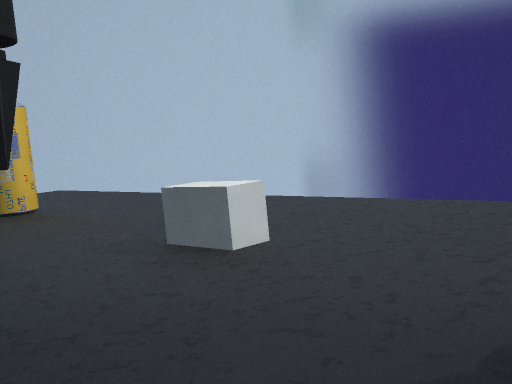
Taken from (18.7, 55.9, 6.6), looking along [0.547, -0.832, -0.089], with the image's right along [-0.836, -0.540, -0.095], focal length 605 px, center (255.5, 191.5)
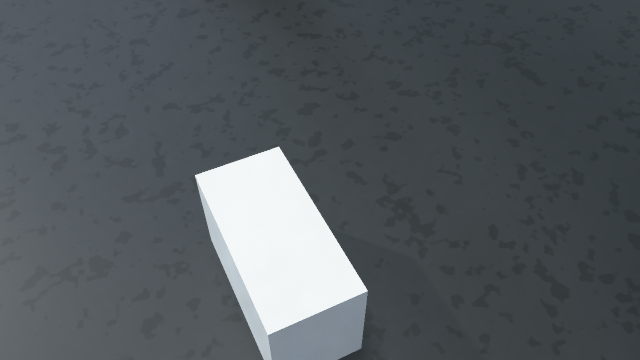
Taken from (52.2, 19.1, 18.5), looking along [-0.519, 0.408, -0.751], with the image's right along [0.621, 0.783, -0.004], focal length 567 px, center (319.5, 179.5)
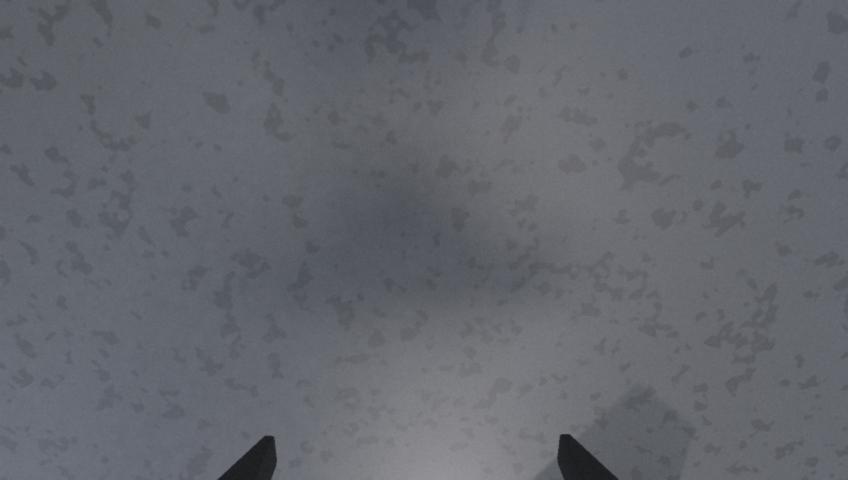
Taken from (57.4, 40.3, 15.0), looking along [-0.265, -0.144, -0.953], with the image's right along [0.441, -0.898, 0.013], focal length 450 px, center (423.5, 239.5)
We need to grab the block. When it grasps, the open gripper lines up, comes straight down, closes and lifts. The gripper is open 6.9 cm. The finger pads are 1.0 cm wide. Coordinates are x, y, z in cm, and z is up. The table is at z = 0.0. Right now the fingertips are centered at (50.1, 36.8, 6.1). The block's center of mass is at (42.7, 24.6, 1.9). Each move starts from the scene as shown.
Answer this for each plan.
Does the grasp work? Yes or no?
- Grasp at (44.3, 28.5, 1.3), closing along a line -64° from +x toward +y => No
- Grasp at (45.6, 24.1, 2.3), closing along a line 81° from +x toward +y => Yes
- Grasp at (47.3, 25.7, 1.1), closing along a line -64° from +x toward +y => No
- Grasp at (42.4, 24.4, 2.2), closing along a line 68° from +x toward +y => Yes
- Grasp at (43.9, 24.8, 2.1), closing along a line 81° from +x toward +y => Yes
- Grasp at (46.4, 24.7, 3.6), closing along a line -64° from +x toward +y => No
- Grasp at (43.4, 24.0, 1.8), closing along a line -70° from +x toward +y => Yes
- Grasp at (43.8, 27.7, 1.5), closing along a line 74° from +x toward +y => No
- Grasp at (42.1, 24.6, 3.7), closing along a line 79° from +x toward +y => No
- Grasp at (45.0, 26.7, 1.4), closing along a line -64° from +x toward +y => No
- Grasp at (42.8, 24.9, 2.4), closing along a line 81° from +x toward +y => Yes
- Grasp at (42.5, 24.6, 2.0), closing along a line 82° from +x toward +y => Yes
